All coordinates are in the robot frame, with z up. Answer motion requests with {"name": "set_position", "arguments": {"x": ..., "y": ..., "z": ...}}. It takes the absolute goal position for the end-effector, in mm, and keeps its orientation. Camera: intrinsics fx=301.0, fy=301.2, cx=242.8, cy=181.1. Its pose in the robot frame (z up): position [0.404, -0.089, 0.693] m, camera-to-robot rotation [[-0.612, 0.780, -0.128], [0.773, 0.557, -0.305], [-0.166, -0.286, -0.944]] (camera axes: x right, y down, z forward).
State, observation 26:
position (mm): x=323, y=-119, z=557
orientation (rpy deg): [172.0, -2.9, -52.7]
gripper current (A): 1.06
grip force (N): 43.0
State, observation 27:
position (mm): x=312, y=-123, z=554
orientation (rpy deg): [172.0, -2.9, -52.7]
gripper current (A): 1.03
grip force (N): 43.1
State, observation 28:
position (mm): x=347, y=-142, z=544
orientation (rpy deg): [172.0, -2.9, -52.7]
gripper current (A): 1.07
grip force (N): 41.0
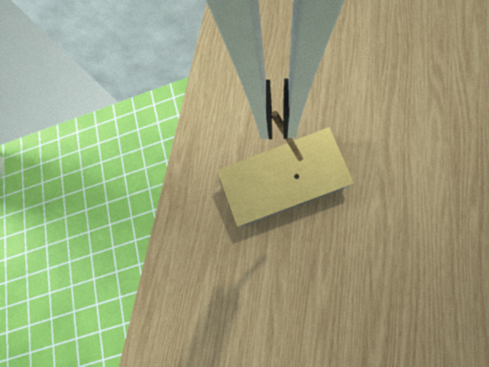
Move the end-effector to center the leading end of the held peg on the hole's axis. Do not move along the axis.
{"name": "set_position", "arguments": {"x": 347, "y": -140, "z": 544}}

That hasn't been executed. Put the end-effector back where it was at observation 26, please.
{"name": "set_position", "arguments": {"x": 323, "y": -119, "z": 557}}

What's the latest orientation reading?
[172.0, -2.9, -52.7]
